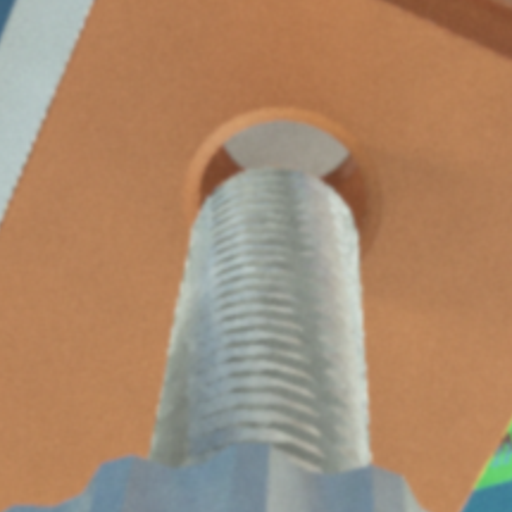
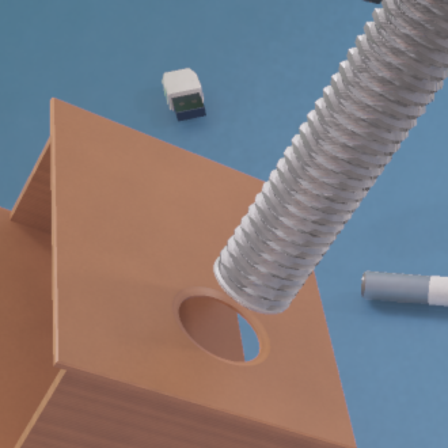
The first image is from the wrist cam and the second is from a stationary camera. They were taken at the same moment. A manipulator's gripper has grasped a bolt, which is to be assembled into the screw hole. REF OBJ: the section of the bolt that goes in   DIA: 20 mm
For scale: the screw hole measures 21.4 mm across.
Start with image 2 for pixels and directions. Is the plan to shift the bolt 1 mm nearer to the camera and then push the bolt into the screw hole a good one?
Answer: Yes. It's already straight, so go ahead.
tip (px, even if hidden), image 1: (274, 240)
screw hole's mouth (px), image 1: (282, 203)
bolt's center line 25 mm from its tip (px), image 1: (268, 325)
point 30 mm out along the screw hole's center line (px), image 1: (275, 295)
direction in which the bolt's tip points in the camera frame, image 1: [0.02, -0.38, 0.92]
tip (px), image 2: (250, 285)
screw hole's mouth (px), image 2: (222, 325)
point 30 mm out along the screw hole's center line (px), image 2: (286, 230)
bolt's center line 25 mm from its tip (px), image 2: (305, 203)
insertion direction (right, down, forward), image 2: [-0.53, 0.67, 0.52]
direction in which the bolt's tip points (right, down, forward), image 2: [-0.52, 0.67, 0.52]
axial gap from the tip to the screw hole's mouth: 13 mm
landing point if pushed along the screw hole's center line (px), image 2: (224, 325)
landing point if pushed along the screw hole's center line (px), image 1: (277, 204)
